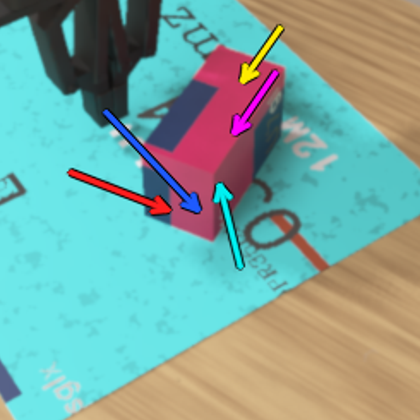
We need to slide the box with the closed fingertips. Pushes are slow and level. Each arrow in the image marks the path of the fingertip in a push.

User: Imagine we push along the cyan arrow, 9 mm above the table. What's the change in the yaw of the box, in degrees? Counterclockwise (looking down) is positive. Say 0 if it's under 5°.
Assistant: -11
